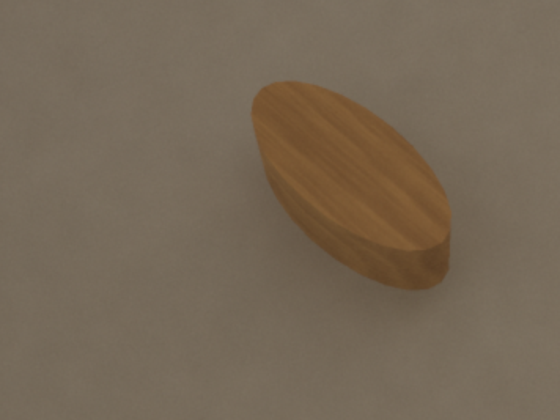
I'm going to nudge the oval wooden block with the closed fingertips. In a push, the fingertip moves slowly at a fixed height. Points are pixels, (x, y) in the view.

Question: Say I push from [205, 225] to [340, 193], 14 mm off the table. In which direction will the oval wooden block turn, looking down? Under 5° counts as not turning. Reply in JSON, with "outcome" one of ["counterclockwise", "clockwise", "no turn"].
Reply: {"outcome": "no turn"}

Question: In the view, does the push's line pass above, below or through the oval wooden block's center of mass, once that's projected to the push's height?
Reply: Through it

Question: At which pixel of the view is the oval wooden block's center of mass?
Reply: [350, 184]
